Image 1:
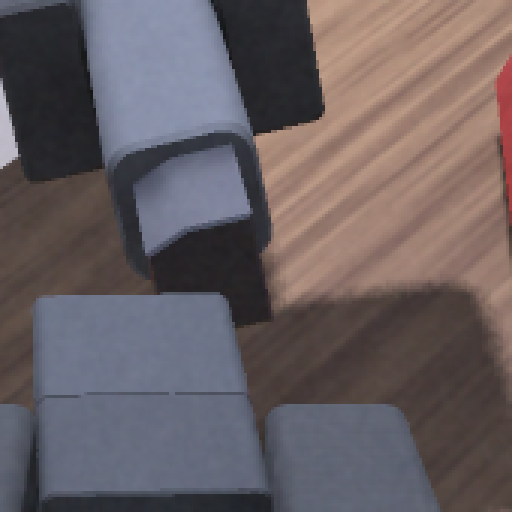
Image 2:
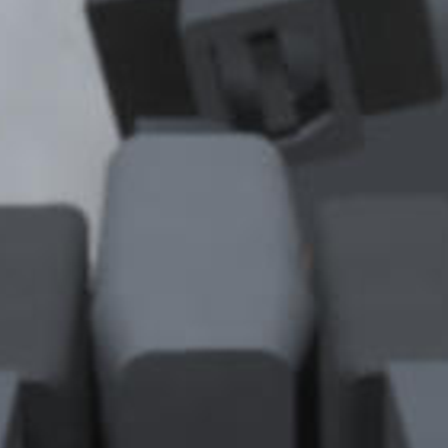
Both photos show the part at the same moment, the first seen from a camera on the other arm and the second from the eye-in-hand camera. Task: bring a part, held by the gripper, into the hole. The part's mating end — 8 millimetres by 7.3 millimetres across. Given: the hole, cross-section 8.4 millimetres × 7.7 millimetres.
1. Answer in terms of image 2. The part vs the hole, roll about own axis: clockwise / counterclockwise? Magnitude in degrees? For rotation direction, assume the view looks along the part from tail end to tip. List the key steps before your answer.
Across its tip, its midline runs from [137, 179] to [250, 178]
Matched to the hole, that would run from [139, 192] to [248, 166]
So it's rolled about 13° clockwise
Answer: clockwise, 13 degrees
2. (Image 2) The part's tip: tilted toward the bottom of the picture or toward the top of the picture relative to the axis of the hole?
down
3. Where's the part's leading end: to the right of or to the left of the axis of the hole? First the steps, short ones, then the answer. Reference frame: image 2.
Tip at [194, 179], hole at [273, 88]
Gap along the axis ≈ 17.4 mm
Pushed straight in, it lands at [192, 114]
Its miss has a component of 81.0 px left
Scale that way ≈ 13.97 px/mm
Offset = 81.0 / 13.97 = 5.8 mm
Answer: left
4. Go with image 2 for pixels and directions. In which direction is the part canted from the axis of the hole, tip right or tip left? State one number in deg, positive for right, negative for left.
0
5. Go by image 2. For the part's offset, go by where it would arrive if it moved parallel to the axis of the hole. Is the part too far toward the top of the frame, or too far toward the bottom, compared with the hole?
Too far toward the bottom
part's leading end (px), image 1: [208, 281]
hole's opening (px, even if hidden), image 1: [130, 390]
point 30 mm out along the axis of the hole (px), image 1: [107, 206]
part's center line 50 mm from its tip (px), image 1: [148, 21]
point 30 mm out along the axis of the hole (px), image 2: [291, 204]
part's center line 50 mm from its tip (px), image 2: [205, 413]
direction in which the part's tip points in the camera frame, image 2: [-0.05, -0.30, 0.95]
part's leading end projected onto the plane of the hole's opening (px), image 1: [233, 396]
